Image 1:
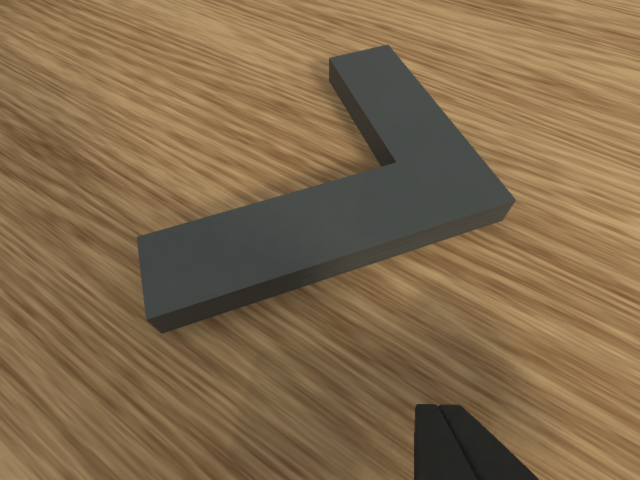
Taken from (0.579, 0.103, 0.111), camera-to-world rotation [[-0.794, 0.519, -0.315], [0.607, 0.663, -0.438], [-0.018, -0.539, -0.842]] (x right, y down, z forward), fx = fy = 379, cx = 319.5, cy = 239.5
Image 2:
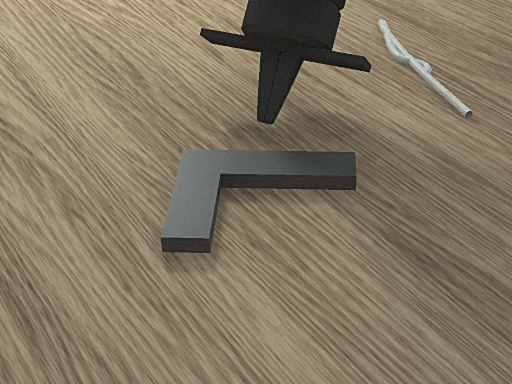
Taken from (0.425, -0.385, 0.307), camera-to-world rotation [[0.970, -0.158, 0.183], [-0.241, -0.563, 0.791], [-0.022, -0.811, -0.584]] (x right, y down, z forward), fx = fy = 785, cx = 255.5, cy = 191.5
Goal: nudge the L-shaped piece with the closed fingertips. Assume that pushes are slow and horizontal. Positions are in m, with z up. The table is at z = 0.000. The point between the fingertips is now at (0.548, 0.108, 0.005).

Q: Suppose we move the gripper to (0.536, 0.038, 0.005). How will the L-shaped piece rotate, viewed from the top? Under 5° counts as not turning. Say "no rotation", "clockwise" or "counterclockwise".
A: clockwise

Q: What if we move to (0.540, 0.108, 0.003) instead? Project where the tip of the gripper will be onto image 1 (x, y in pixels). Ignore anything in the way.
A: (455, 395)

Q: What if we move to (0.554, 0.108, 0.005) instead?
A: (420, 430)
